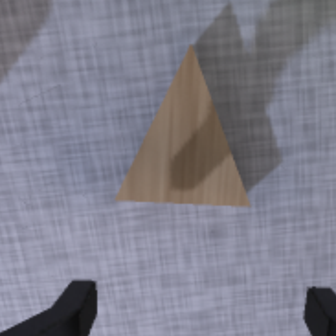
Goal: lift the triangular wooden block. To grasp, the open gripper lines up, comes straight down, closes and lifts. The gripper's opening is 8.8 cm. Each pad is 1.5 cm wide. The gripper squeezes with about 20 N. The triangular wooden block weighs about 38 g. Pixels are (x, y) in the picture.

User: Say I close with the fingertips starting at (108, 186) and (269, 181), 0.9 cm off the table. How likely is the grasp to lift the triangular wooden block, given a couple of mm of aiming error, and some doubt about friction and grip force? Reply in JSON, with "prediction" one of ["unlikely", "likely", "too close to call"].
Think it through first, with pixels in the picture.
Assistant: Way in: clear.
The fingers overlap it by 1.4 cm from their tips.
Width at the pads: 7.0 cm
Once gripped, the pads press on it about 10° from head-on.
Weight: about 38 g
Center of mass: (185, 150), 2.1 cm horizontally from the middle of where it's gripped
The pads can hold that.
Answer: {"prediction": "likely"}
